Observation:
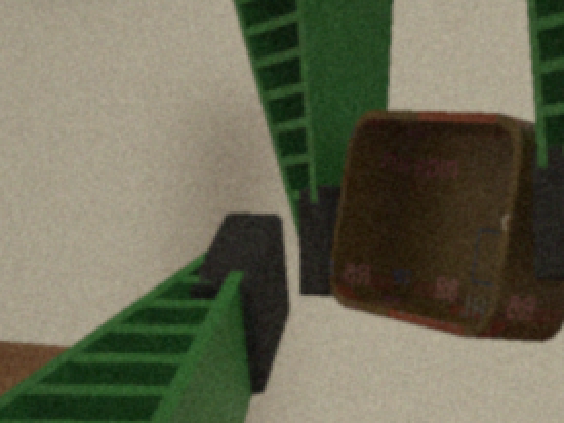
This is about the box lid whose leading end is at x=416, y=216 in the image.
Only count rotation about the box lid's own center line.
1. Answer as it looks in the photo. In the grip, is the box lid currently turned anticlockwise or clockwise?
clockwise
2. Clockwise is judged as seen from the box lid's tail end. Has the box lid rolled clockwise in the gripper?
no
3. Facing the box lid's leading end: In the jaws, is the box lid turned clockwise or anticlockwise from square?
clockwise
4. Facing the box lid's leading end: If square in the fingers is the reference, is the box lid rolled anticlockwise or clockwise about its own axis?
clockwise
